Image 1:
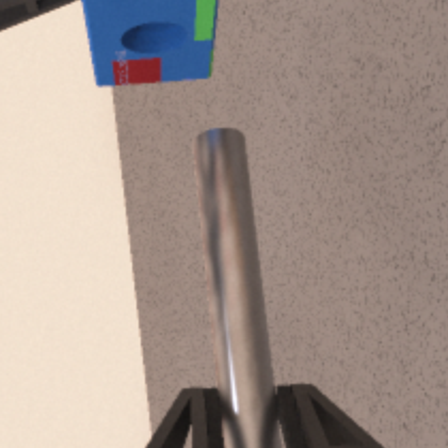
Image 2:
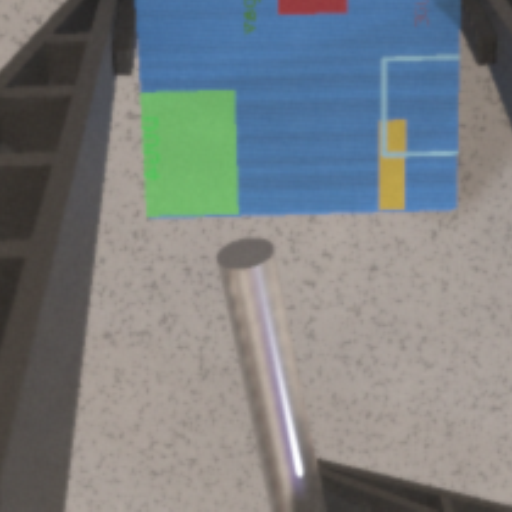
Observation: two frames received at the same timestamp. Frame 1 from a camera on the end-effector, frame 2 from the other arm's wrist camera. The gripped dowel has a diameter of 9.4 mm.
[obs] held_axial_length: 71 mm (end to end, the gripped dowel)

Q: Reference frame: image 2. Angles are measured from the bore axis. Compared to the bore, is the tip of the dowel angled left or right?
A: Left.

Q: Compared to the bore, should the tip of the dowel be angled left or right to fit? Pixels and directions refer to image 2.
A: Right.

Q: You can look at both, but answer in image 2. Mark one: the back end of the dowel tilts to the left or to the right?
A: right

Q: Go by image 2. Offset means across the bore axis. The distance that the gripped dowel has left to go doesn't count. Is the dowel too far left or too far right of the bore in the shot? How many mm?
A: Left, 6 mm

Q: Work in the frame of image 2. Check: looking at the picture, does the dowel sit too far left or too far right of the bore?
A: Too far left

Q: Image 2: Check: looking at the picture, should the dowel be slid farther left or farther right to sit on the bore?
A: Farther right

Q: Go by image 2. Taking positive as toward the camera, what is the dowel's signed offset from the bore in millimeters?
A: -10 mm

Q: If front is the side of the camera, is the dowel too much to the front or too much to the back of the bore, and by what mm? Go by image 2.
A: Too much to the back, 10 mm.

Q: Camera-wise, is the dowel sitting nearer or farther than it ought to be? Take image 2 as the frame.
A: farther
